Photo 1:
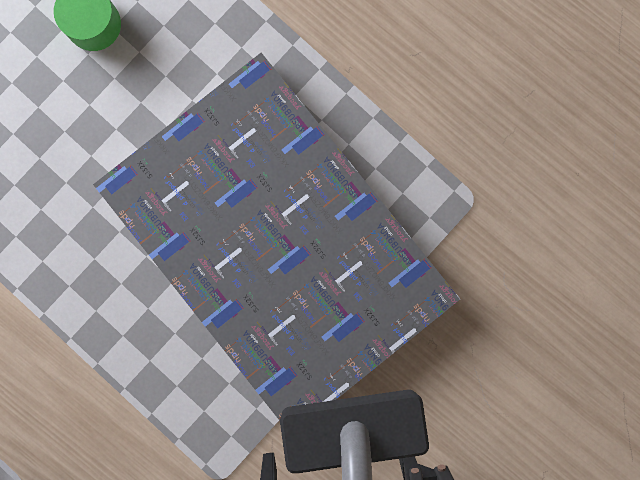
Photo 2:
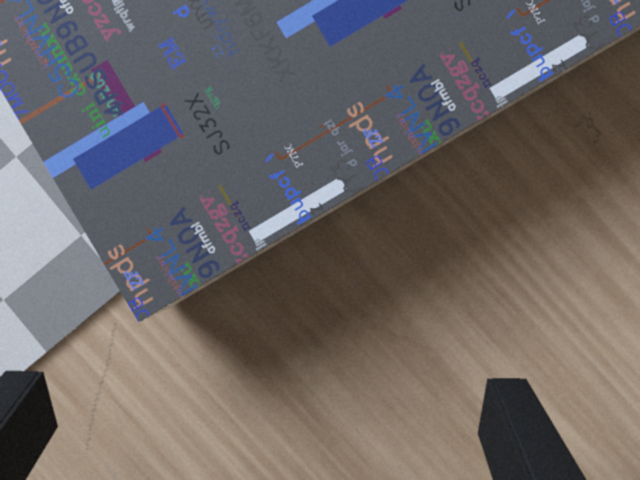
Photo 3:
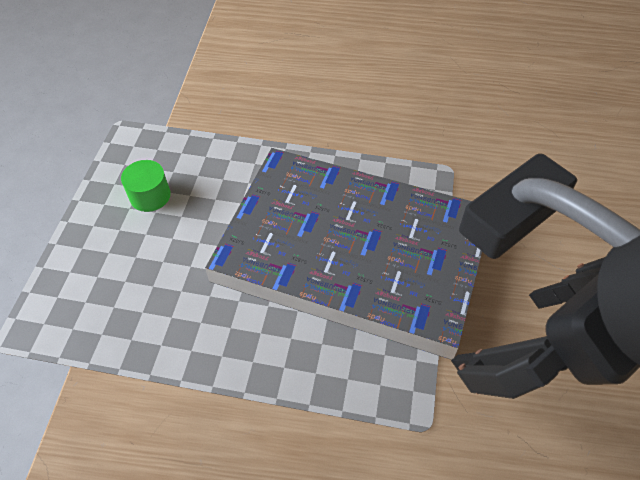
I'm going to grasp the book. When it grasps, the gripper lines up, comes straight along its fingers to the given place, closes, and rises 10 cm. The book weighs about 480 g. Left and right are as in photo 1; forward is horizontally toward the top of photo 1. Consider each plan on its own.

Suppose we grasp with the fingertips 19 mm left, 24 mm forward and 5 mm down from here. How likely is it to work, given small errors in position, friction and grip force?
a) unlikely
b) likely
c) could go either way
a

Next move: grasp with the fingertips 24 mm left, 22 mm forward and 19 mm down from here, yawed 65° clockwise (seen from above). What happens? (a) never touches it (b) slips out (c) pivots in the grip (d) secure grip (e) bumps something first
e

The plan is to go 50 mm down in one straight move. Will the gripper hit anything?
Yes.

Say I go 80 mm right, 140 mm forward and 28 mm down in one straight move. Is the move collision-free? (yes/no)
no
